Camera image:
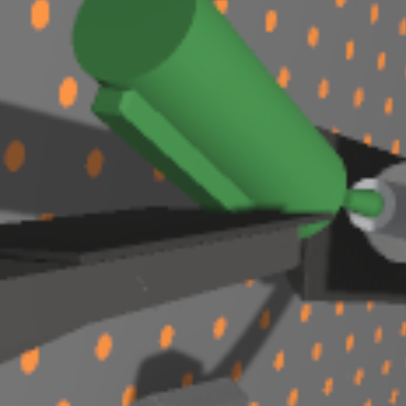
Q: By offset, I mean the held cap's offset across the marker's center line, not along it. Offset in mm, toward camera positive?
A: -1.5 mm

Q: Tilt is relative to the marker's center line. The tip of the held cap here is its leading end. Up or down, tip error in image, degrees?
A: Down 17°

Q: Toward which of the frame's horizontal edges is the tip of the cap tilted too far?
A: Toward the bottom edge
